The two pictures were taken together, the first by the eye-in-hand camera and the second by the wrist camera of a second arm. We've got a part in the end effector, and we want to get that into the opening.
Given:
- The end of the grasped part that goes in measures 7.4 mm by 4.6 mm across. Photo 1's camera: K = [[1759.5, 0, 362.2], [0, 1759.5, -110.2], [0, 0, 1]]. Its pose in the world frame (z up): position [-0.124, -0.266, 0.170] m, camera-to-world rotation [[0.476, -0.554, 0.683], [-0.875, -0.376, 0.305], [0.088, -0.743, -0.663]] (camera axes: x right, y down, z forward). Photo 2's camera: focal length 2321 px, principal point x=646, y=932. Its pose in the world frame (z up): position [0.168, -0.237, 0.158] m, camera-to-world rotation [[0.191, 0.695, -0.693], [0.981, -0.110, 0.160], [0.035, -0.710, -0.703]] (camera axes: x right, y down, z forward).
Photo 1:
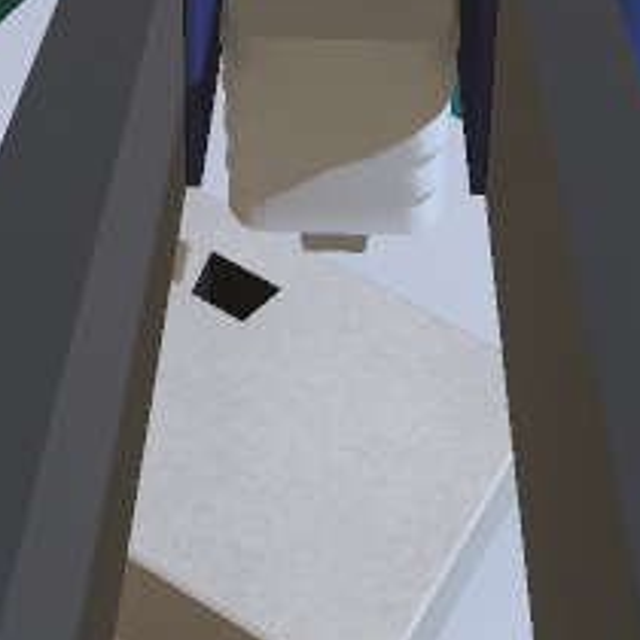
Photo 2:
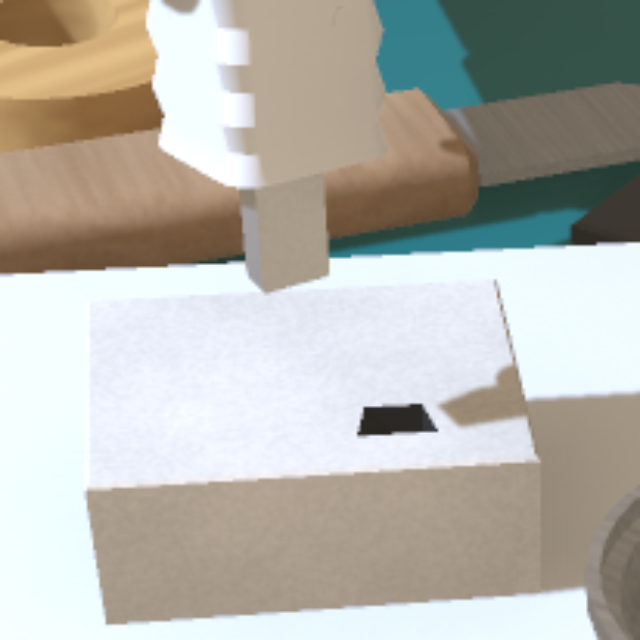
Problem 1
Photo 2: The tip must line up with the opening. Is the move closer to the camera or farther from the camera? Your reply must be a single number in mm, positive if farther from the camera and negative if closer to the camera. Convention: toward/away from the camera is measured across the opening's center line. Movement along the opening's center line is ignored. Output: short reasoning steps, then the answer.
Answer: Photo 2: tip at x=283, y=277, opening at x=395, y=419
Photo 1: tip at x=334, y=230, opening at x=231, y=288
Let g be the gap along the axis, d the offset away from photo 2's camera, and s the offset to the right in photo 2
s ≈ -10.0 mm
In photo 2 it looks 13.5 mm out along the axis: 0.85 g + 0.53 d + 0.01 s = 13.5
In photo 1 it looks 5.5 mm out along the axis: 0.58 g - 0.69 d + 0.44 s = 5.5
Solving: g = 16.4 mm, d = -0.6 mm
=> +0.6
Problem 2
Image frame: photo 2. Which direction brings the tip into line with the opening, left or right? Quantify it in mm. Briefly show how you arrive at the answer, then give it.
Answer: Tip at x=283, y=277, opening at x=395, y=419
Gap along the axis ≈ 16.4 mm
Pushed straight in, it lands at x=296, y=426
Its miss has a component of 99.7 px left
Scale that way ≈ 9.96 px/mm
Offset = 99.7 / 9.96 = 10.0 mm
=> right, 10.0 mm
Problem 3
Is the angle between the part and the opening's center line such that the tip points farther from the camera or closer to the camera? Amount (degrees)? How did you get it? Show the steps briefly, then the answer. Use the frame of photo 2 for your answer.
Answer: If it were straight, the part would be seen about 61° from end-on
It's seen about 68° from end-on
Its rear end leans 68 - 61 = 7° farther from the camera, so its tip points closer to the camera
=> closer, 7°
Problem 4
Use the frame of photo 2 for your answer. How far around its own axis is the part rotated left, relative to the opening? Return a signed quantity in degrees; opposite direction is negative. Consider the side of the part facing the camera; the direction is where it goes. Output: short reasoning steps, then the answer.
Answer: Across its tip, its midline runs from x=251, y=286 to x=315, y=269
Matched to the opening, that would run from x=245, y=279 to x=321, y=276
So it's rolled about 30° right
=> -30
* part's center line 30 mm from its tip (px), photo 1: x=340, y=16
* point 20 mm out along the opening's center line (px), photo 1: x=240, y=154
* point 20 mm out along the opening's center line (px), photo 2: x=386, y=238
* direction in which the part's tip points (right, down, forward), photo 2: [-0.02, 0.78, 0.62]
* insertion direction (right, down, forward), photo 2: [-0.04, 0.71, 0.70]
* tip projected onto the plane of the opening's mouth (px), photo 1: x=321, y=337
